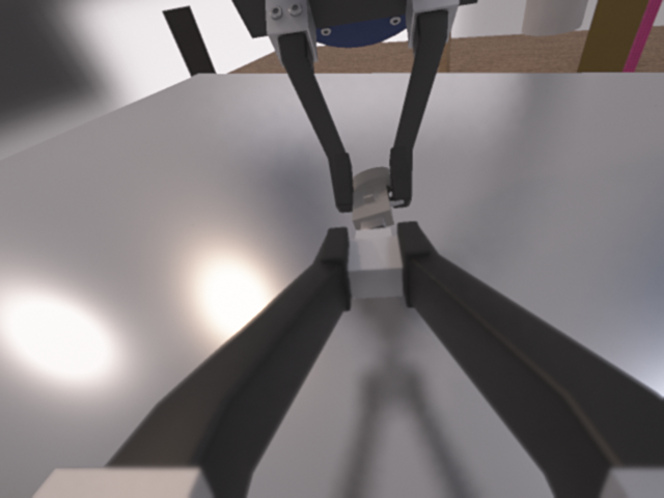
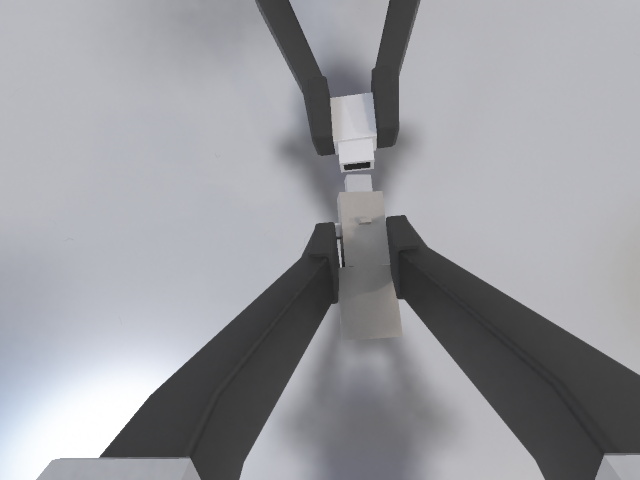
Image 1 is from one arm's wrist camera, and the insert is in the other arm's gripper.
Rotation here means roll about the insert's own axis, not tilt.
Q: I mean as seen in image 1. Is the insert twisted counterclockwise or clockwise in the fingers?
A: Counterclockwise
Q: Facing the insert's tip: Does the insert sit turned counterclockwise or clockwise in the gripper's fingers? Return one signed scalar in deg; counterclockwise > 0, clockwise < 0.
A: 13
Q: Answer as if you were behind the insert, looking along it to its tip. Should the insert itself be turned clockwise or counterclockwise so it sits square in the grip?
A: Counterclockwise
